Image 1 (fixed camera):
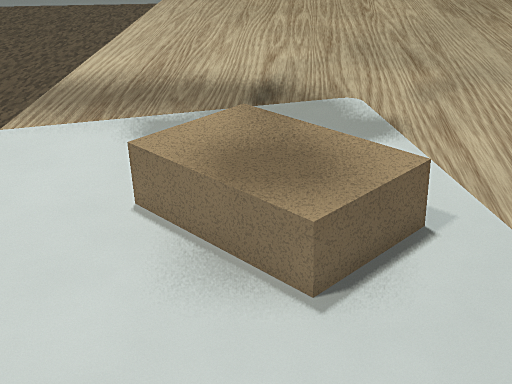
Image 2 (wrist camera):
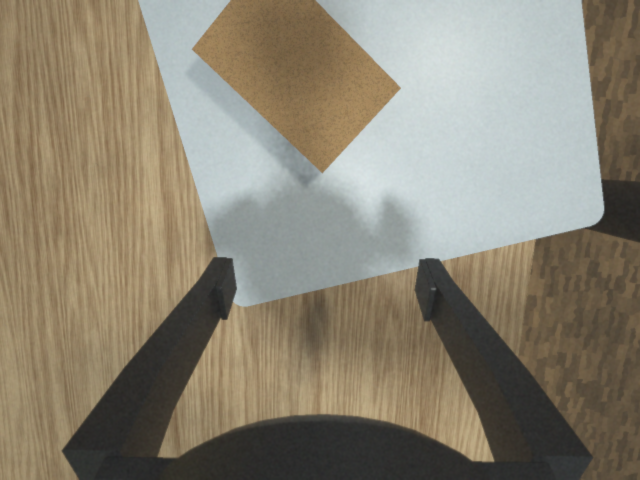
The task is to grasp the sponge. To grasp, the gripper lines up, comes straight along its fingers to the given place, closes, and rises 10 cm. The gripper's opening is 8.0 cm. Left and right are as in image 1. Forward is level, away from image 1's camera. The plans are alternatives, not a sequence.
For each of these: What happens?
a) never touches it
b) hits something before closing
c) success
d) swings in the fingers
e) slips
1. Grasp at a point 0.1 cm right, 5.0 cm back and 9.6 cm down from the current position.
e
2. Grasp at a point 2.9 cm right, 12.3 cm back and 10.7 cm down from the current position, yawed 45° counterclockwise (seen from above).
c
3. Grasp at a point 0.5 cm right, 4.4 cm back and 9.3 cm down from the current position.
e
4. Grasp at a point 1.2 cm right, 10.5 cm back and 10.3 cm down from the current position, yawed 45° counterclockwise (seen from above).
c
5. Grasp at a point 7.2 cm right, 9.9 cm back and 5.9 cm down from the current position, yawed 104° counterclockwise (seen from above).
a
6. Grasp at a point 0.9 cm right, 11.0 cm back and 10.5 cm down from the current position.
b
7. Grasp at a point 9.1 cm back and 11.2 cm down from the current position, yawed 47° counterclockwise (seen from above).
c
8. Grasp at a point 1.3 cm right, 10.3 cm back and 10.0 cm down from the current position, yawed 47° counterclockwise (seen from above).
c
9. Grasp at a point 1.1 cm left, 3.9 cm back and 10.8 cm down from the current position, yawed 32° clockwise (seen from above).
b
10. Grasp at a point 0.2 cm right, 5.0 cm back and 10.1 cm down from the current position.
e
